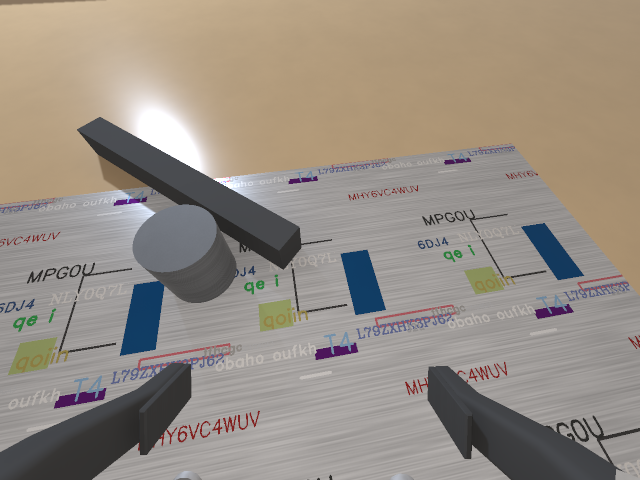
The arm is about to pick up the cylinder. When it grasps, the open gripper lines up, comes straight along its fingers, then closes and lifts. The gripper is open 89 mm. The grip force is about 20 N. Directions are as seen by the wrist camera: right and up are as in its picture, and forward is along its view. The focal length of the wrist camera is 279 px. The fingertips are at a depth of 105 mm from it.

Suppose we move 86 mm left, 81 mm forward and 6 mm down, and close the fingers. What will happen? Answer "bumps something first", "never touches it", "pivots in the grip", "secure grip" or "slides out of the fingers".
never touches it
